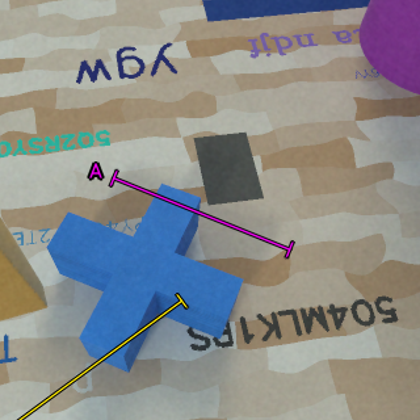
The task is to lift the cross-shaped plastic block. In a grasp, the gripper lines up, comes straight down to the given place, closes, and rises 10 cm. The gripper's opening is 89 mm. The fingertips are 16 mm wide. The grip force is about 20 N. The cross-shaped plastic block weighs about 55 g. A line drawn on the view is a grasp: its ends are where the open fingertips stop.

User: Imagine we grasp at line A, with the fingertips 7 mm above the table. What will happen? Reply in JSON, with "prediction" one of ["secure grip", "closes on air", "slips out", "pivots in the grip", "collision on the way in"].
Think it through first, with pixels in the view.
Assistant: Open fingertips: [113, 178] and [289, 249]
Way in: clear.
The fingers overlap it by 17 mm from their tips.
Width at the pads: 18 mm
Once gripped, the pads press on it head-on.
Weight: about 55 g
Center of mass: [145, 276], 37 mm horizontally from the middle of where it's gripped
The pads can hold that.
Answer: {"prediction": "secure grip"}
